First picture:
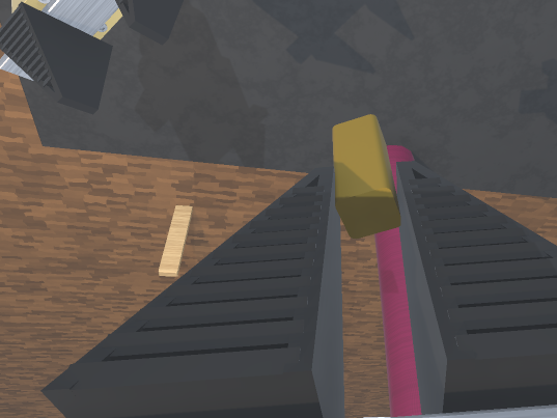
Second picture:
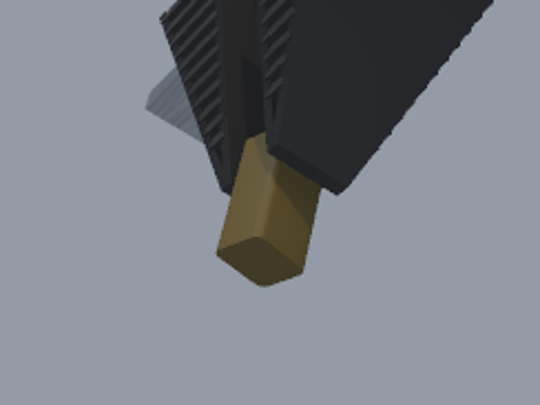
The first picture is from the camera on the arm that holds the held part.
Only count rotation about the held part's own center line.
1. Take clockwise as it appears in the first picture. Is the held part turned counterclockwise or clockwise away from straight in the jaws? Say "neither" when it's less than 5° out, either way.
counterclockwise
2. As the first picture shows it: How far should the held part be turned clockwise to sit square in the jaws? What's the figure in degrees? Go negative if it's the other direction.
14
